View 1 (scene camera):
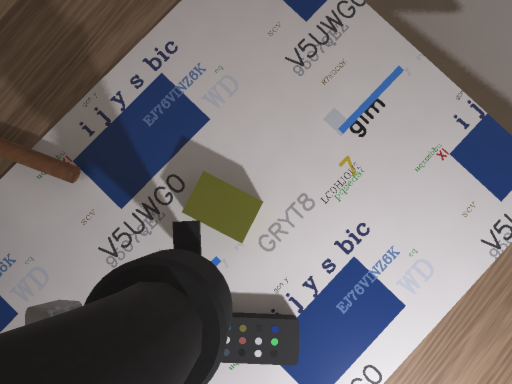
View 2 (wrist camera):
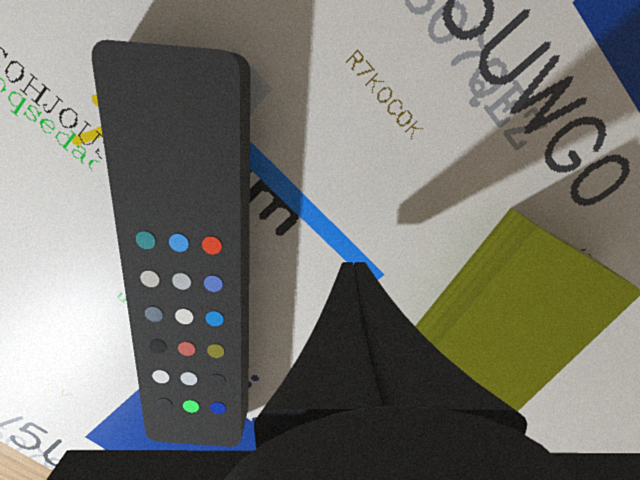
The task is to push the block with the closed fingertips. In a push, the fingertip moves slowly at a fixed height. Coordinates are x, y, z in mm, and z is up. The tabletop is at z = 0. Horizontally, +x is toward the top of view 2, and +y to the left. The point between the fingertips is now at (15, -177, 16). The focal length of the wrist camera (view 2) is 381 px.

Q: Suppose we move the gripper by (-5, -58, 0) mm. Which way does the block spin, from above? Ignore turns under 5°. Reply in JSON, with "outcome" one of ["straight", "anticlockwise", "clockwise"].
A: {"outcome": "clockwise"}

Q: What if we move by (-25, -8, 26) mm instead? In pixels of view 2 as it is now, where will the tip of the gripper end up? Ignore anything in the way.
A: (380, 370)

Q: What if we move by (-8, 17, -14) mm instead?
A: (309, 271)

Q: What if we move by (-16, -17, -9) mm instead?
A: (390, 293)

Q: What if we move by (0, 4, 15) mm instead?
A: (343, 290)
